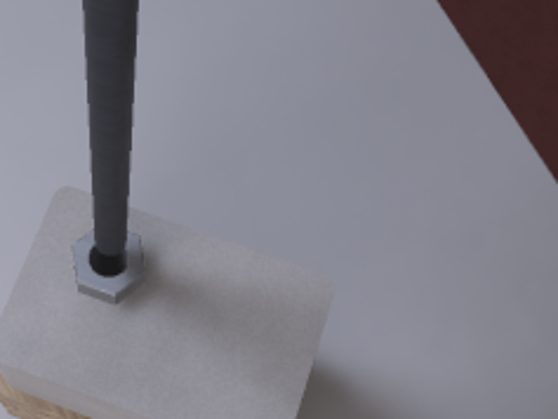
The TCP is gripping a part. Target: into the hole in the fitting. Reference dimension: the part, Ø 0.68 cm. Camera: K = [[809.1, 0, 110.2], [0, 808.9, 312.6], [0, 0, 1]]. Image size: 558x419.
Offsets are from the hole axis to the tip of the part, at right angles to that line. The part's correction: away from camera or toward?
Toward the camera.

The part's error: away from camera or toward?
Away from the camera.

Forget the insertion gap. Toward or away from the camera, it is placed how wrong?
Too far away from the camera
